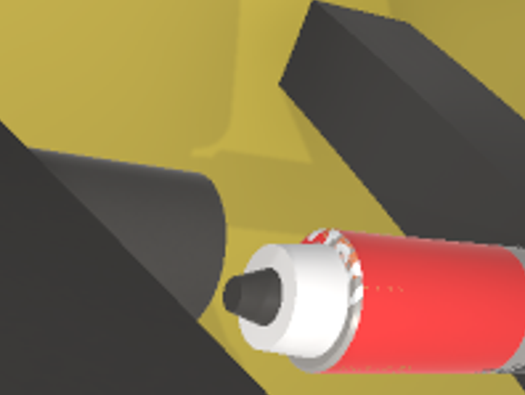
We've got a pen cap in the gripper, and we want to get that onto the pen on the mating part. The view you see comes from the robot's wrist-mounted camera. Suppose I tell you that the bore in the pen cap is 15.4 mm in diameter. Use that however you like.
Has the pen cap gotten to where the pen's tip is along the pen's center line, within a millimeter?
no
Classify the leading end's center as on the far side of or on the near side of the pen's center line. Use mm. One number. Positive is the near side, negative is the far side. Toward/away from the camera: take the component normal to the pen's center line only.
-1
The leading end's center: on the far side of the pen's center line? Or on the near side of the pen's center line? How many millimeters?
far side, 1 mm
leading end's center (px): [186, 251]
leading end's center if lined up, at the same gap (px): [187, 290]
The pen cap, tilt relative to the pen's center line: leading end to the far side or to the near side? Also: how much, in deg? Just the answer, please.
0°
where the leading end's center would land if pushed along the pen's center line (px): [231, 255]
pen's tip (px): [232, 294]
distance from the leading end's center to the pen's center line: 5 mm
